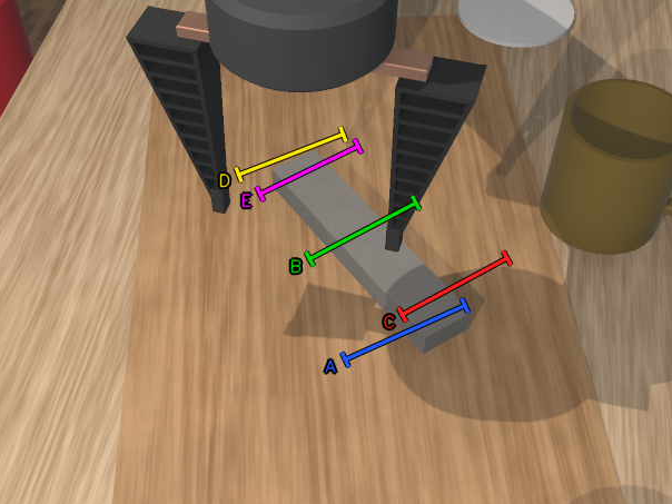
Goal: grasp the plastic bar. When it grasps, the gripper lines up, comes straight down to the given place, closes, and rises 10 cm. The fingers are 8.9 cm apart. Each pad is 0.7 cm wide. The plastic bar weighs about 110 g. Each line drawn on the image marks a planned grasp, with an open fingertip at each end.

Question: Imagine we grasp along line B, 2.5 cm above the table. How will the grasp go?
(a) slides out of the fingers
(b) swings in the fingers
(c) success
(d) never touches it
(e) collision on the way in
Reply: d
